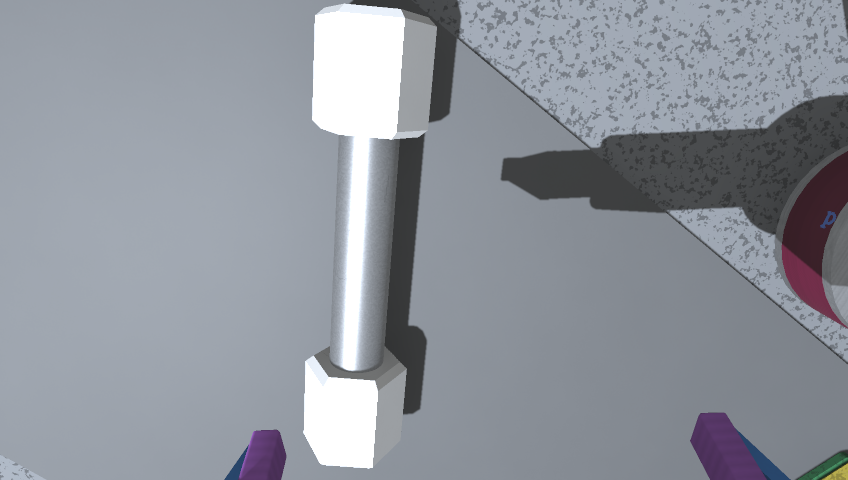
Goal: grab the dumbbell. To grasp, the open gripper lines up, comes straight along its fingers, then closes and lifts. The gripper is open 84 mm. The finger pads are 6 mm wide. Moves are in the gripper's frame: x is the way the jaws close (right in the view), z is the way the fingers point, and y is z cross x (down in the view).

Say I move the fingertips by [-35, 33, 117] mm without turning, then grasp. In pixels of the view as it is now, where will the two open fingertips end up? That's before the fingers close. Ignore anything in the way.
[274, 264] and [470, 255]

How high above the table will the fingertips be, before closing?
18 mm

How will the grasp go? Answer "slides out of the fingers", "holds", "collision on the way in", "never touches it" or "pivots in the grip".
holds
